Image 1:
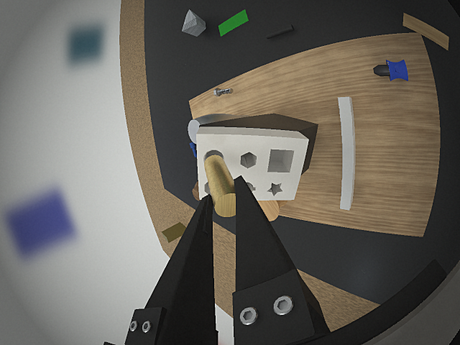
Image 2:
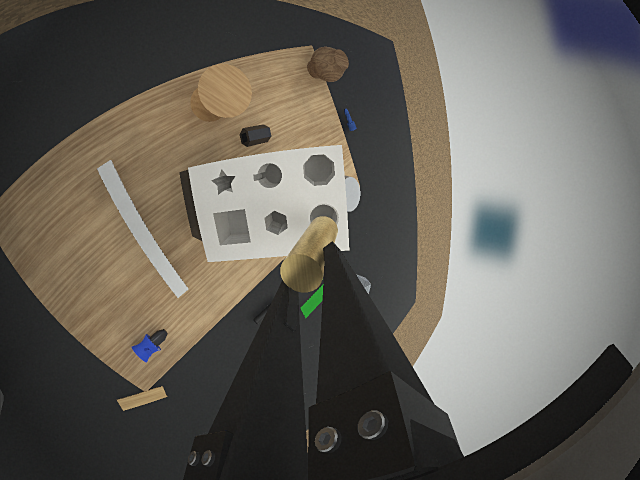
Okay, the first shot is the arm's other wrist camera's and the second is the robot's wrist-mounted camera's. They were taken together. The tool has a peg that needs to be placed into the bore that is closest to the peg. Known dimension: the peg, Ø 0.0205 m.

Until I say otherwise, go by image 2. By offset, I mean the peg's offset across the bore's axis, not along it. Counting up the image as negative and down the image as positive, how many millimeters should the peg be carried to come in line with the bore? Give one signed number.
-3.7 mm
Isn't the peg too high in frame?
No
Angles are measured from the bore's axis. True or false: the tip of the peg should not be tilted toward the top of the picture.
True
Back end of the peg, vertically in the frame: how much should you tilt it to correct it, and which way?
2°, up
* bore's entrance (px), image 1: (214, 159)
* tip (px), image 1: (214, 164)
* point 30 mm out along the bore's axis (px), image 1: (212, 172)
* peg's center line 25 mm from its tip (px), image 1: (218, 177)
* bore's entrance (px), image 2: (323, 218)
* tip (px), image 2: (323, 230)
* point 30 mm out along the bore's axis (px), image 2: (325, 229)
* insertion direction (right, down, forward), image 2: [0.01, -0.34, 0.94]
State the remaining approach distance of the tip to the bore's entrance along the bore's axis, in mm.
Hard to tell from this far: about 13 to 33 mm. A closer look would settle it.
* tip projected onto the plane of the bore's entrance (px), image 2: (322, 222)
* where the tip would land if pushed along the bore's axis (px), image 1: (215, 156)
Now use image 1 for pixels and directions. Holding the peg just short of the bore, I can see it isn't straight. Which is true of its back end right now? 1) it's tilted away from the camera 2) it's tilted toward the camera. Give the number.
2
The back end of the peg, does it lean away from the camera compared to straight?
No
